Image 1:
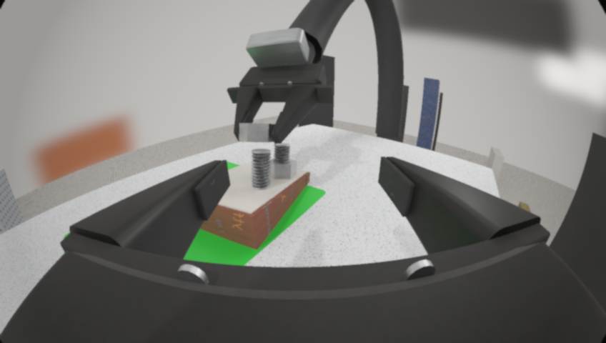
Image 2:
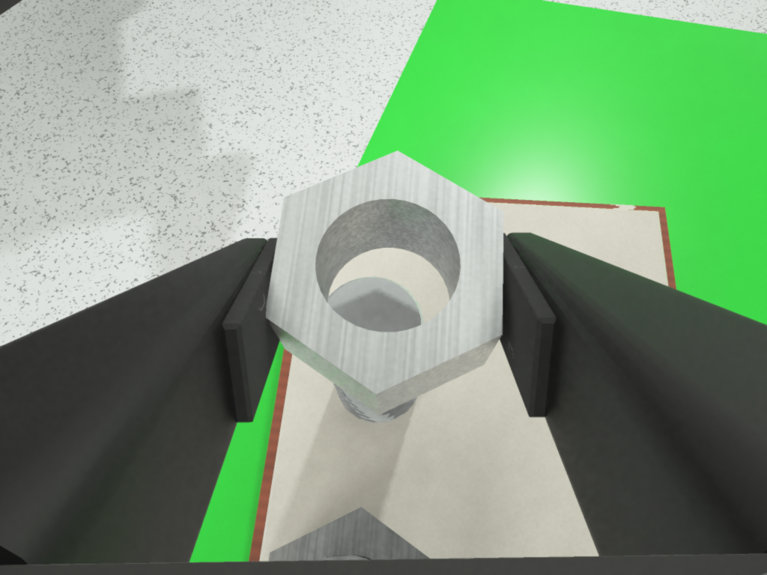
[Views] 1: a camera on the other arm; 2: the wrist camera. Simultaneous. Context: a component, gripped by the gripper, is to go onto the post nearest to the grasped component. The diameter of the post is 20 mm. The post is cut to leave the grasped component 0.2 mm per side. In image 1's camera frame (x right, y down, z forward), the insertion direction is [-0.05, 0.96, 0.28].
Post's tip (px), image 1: (261, 150)
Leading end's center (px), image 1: (258, 141)
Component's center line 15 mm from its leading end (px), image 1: (258, 125)
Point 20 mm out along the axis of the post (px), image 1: (261, 129)
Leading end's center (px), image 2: (388, 303)
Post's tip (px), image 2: (370, 323)
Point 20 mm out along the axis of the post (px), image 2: (363, 273)
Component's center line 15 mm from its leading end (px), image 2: (387, 268)
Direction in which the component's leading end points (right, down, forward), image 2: [0.02, 0.37, 0.93]
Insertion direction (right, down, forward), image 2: [0.04, 0.43, 0.90]
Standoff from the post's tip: 8.4 mm
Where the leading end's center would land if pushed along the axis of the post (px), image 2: (389, 322)
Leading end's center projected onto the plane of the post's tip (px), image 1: (257, 149)

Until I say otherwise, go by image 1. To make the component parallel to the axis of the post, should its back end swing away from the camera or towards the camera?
Towards

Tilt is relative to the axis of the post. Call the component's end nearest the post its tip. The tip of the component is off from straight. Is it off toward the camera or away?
toward

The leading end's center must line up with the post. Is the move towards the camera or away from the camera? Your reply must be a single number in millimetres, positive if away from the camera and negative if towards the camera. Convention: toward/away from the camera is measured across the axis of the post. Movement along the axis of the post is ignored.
-1.4

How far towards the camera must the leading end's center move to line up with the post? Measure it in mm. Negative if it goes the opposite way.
1.4
